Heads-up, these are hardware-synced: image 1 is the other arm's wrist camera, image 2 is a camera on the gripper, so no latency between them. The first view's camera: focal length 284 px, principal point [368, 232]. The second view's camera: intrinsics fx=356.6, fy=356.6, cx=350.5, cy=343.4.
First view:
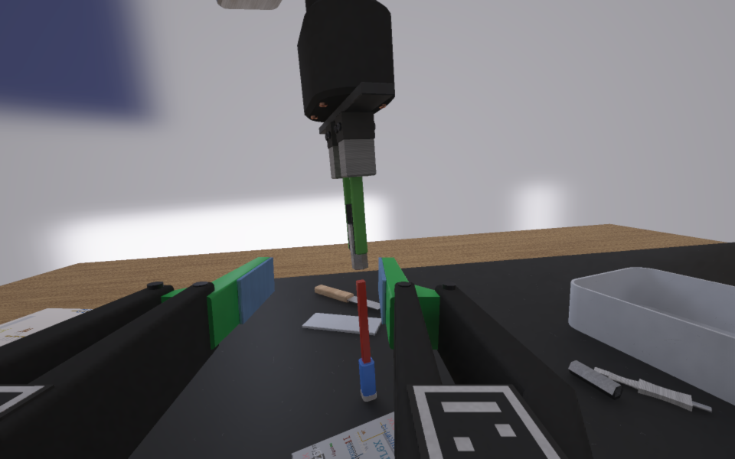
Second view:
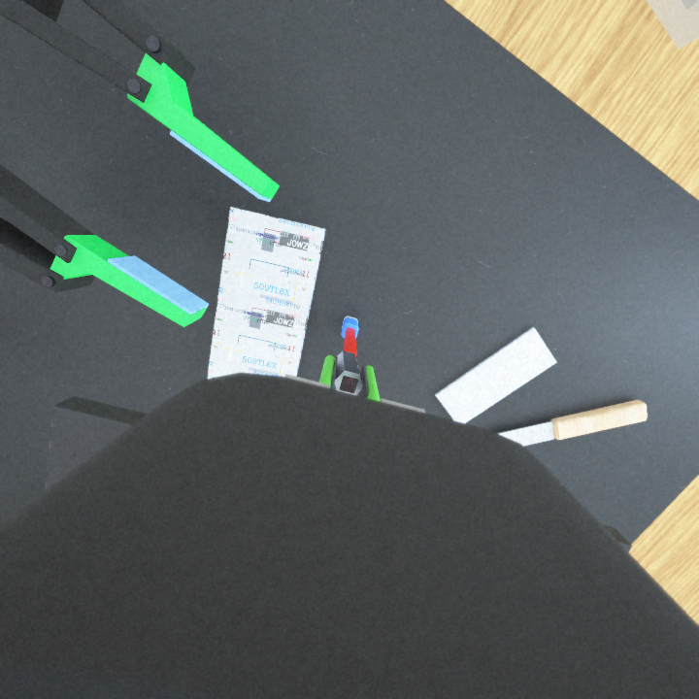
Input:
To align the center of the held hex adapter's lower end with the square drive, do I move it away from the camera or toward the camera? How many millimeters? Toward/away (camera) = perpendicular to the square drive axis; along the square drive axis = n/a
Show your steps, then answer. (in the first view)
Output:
The first view: leading end at [360, 267], square drive at [360, 281]
The second view: leading end at [345, 362], square drive at [349, 357]
Let g be the gap along the axis, d the offset away from the first view's camera, and s the offset to the right in the first view
s ≈ 0.5 mm
In the first view it looks 10.3 mm out along the axis: 0.94 g + 0.34 d = 10.3
In the second view it looks -2.1 mm across the axis (right is positive): 0.84 d - 0.54 s = -2.1
Solving: g = 11.7 mm, d = -2.2 mm
Answer: away, 2.2 mm

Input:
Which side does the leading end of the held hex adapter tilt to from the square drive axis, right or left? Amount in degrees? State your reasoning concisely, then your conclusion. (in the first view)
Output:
Leading end at [360, 267]
10 mm back along its center line: [359, 255]
If it were straight, that would be at [359, 255]
The difference has a component of 0.5 px left
At about 1.29 px/mm, that's 0.5 / 1.29 = 0.4 mm
Its tail end leans asin(0.4 / 10) = 2° that way, so its leading end points right
Answer: right, 2°

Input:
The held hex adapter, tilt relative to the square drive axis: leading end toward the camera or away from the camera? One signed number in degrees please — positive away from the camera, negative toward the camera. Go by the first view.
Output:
-2
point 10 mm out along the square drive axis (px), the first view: [359, 269]
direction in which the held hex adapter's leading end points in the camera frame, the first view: [0.10, 0.98, 0.14]
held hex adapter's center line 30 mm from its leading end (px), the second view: [348, 380]
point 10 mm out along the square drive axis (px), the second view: [349, 362]
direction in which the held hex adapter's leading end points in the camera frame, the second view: [-0.05, -0.22, 0.97]
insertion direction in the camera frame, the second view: [0.00, -0.23, 0.97]
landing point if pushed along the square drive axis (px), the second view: [346, 356]
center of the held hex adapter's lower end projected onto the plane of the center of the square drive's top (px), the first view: [361, 282]
